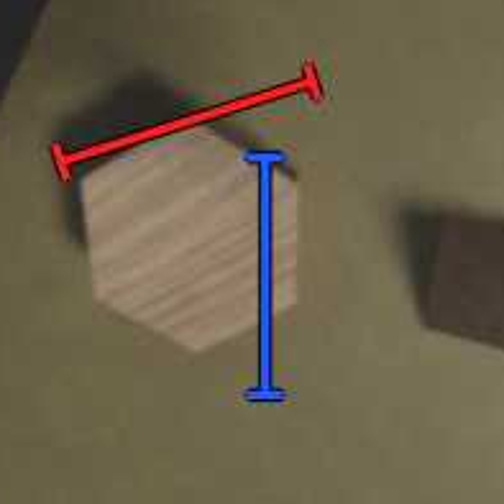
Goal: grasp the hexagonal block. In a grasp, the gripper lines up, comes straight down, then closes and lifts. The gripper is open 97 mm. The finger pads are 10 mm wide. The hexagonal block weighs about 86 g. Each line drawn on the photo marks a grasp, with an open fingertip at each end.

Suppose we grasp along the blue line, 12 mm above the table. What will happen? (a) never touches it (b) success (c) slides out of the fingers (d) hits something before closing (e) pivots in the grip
d
